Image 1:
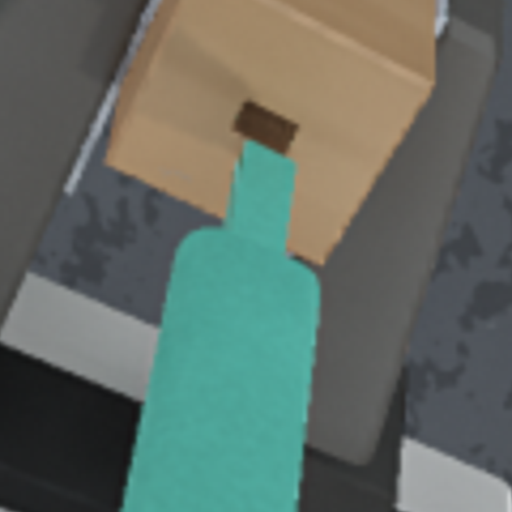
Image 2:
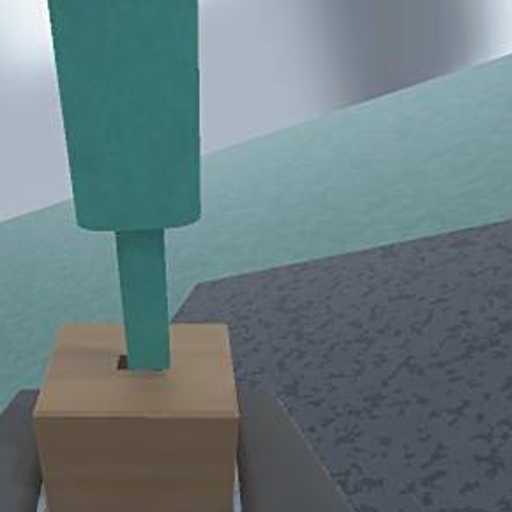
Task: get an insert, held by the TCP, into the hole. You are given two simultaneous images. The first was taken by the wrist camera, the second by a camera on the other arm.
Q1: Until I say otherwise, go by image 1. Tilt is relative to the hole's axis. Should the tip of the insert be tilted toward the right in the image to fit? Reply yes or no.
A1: no
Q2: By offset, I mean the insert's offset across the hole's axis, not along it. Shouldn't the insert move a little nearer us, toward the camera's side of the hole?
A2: Yes
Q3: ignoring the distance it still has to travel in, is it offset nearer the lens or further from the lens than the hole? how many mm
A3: further from the lens, 2 mm
